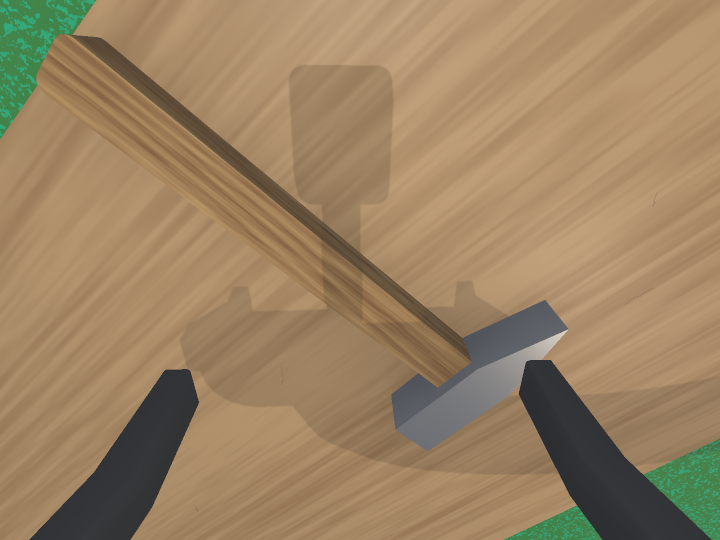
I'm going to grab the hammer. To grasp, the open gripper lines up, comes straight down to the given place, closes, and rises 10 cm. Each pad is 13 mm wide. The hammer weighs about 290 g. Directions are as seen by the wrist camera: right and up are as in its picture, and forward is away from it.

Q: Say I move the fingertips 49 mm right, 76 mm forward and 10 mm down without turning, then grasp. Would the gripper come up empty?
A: No

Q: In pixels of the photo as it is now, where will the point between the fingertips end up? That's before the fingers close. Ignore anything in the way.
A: (466, 357)

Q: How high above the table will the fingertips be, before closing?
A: 8 mm
